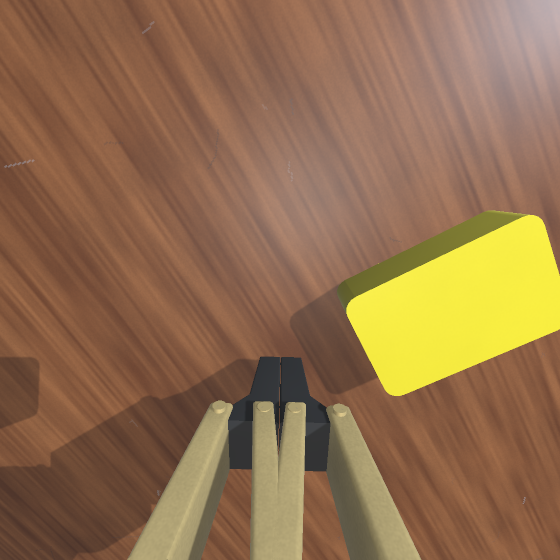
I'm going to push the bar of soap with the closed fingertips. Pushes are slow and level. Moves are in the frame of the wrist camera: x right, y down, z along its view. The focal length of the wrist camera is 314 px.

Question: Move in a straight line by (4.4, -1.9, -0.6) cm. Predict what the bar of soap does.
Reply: It slides along with almost no turn.
